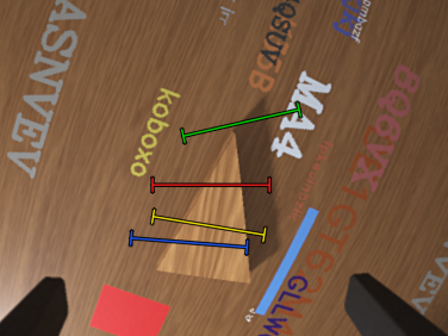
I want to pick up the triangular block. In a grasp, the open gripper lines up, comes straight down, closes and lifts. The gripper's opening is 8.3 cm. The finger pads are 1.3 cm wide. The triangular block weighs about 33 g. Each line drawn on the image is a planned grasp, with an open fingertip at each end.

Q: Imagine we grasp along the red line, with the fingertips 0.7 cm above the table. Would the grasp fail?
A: No
